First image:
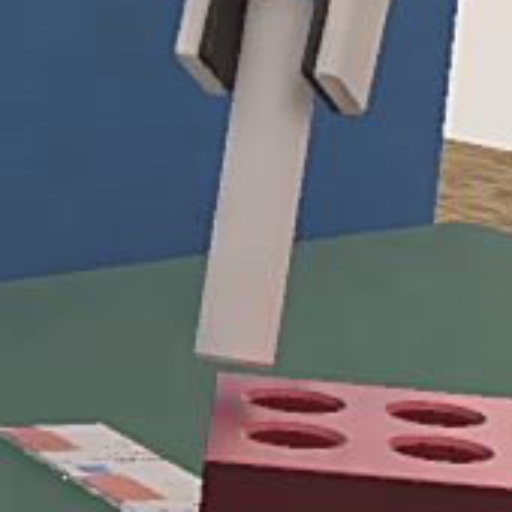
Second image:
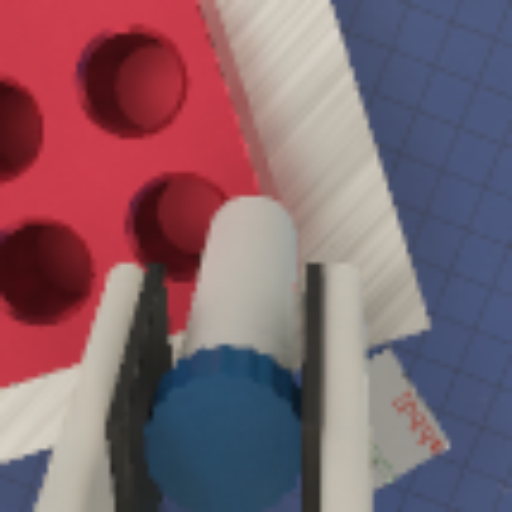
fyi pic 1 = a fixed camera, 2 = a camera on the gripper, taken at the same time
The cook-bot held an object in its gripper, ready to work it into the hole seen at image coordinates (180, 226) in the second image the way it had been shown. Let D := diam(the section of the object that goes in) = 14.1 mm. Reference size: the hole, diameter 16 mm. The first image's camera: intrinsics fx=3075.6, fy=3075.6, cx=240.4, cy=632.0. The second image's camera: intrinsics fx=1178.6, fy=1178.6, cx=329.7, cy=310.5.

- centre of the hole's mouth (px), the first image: (294, 400)
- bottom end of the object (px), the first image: (232, 363)
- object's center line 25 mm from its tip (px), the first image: (254, 223)
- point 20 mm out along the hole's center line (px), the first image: (305, 289)
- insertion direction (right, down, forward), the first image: [-0.09, 0.95, 0.30]
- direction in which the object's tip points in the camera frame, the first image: [-0.15, 0.98, 0.09]
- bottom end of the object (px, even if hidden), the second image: (253, 235)
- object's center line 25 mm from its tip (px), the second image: (246, 290)
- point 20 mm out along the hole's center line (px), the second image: (165, 238)
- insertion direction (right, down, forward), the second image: [-0.01, -0.15, 0.99]
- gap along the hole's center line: 5 mm
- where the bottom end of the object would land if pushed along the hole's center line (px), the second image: (254, 232)
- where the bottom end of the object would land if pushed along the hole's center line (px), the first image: (230, 388)
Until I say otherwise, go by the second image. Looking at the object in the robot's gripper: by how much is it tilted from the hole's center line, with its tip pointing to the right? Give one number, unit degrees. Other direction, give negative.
-0.6
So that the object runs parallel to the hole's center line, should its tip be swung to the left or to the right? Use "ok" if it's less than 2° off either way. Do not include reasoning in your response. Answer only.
ok
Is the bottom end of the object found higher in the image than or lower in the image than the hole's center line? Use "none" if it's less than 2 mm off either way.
none
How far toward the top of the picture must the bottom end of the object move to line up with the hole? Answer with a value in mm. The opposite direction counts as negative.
+1
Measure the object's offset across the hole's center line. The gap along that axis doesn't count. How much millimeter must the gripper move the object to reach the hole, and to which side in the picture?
12 mm to the left
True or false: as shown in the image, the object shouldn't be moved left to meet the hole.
False
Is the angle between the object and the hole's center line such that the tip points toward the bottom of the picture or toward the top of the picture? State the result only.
up
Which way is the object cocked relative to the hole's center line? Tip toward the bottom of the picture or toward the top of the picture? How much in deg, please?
13.2° up
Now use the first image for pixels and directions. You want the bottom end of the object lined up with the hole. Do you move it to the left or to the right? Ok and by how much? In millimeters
12 mm right
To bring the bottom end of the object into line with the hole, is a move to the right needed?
yes
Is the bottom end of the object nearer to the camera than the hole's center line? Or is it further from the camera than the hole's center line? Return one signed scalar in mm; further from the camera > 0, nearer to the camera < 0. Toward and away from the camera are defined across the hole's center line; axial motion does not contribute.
+5
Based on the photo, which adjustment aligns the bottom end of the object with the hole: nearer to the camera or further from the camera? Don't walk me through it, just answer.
nearer
